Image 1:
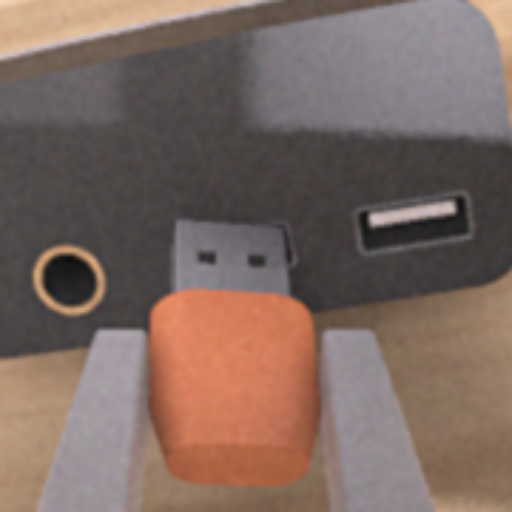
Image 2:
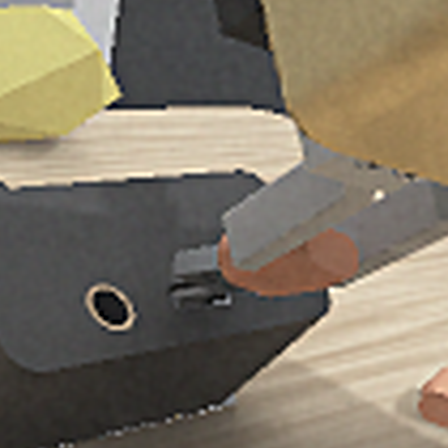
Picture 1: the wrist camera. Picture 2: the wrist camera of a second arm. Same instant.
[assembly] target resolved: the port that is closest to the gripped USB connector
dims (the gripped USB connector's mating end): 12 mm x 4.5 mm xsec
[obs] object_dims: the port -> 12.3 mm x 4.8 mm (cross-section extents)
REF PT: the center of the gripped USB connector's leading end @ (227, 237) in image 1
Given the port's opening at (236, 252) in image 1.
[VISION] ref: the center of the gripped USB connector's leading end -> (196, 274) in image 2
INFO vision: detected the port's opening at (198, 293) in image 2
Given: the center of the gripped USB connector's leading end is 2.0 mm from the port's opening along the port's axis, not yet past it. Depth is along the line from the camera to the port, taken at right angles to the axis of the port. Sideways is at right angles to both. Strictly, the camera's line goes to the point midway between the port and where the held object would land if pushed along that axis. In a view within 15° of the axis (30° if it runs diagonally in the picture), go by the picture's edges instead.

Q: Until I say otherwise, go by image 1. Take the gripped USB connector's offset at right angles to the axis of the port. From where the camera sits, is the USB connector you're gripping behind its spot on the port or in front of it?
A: In front

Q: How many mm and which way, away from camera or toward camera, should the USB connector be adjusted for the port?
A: 2.2 mm away from the camera.

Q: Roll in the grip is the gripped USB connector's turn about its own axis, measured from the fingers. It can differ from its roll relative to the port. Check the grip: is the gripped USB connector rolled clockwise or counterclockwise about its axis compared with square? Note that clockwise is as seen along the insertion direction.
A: Clockwise

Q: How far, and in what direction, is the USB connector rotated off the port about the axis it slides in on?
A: 21 degrees clockwise

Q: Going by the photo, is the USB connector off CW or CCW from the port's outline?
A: It's off 21° CW.

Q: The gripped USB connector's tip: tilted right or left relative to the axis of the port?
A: Left

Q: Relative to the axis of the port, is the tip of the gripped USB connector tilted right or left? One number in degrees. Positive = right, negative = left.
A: -14

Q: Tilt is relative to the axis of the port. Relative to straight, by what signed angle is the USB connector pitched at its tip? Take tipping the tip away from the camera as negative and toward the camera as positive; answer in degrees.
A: +22°
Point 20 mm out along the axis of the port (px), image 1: (214, 324)
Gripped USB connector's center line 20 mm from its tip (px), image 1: (234, 379)
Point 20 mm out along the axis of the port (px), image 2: (265, 228)
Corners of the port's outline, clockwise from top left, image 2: (166, 285), (216, 277), (229, 300), (179, 309)
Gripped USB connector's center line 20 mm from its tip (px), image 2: (285, 259)
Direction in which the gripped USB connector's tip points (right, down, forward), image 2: [-0.76, 0.05, 0.65]
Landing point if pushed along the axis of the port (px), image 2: (190, 280)
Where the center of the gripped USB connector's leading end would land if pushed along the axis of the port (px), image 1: (229, 231)
